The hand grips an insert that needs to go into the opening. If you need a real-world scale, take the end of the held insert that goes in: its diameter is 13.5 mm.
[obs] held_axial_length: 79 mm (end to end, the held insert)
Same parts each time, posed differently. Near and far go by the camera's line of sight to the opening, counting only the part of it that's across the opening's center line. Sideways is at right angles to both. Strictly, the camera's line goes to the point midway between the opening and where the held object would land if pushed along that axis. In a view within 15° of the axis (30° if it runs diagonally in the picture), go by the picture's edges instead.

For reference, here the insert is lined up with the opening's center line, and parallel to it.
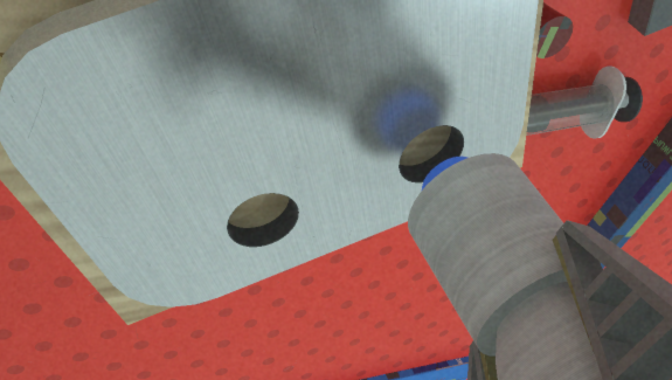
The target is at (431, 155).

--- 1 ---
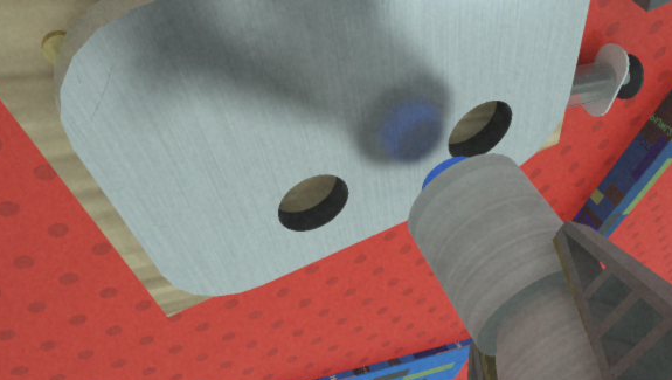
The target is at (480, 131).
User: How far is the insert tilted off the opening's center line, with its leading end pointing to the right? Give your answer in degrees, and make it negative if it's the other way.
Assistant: 2
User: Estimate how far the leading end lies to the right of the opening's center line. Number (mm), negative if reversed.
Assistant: -11
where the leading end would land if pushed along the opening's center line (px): (434, 161)

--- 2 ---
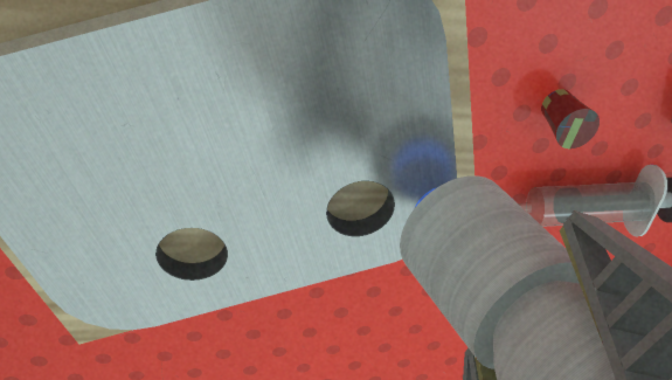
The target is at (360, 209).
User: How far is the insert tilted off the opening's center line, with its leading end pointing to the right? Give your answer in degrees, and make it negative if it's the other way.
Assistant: -13
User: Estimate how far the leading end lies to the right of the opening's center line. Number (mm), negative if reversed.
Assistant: 16
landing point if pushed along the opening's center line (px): (430, 194)

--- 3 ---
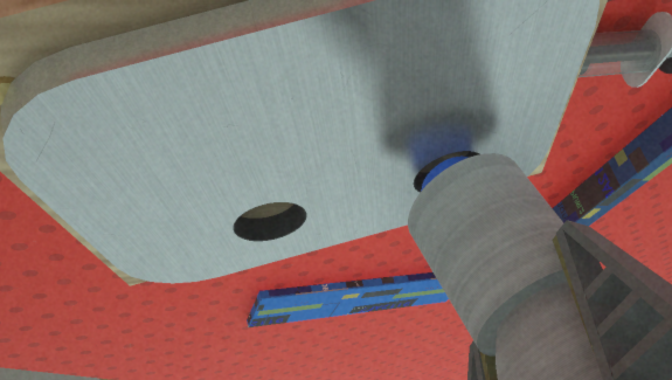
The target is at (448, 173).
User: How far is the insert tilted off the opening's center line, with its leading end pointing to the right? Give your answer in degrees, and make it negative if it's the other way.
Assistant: -11
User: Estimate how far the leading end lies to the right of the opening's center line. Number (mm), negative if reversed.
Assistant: 0
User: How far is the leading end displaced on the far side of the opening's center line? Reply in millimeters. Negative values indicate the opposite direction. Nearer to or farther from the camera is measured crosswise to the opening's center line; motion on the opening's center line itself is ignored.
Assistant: -1
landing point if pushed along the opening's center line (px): (446, 173)

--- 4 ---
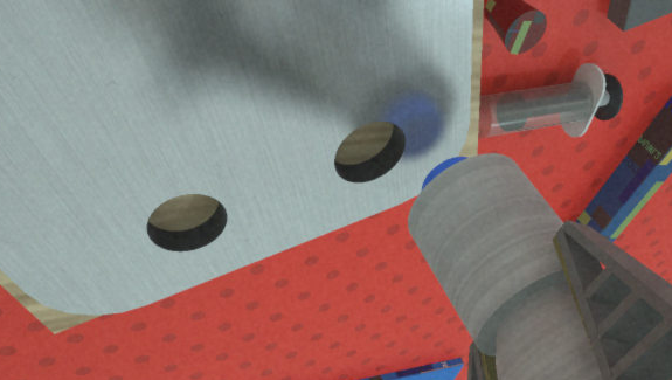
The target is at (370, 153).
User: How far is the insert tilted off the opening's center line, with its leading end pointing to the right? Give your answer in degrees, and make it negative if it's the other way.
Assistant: 0
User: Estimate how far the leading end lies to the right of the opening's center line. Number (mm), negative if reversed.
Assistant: 11
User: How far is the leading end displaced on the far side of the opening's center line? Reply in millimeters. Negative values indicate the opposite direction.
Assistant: 13
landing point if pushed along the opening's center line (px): (433, 158)

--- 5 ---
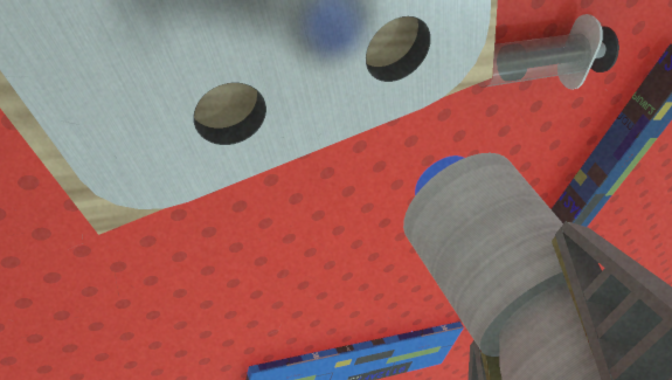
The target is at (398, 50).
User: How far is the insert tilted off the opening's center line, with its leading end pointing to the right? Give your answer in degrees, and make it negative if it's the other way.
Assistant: -1
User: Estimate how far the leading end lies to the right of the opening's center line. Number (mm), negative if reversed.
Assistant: -9
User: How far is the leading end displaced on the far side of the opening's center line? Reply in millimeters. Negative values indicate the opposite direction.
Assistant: 9
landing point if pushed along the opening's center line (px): (385, 99)

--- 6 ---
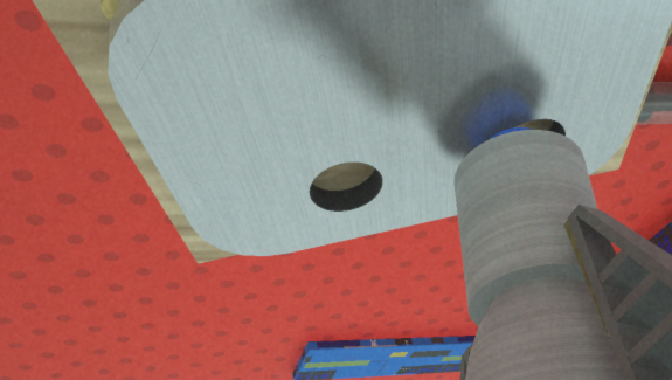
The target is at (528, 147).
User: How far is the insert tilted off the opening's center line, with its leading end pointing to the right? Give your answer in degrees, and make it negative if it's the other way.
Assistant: 9
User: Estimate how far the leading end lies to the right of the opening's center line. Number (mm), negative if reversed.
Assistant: -3
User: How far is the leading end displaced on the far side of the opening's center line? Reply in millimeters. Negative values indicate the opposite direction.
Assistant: -4
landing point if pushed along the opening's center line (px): (510, 143)

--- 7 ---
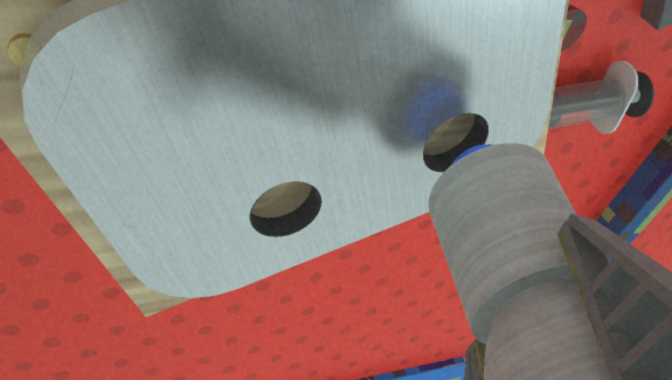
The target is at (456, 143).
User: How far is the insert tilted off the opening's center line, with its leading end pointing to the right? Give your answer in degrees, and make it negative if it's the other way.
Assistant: 9
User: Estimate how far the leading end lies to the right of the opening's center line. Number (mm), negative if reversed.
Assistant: 1
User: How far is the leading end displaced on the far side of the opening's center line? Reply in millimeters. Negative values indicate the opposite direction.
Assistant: 1
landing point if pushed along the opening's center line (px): (461, 144)
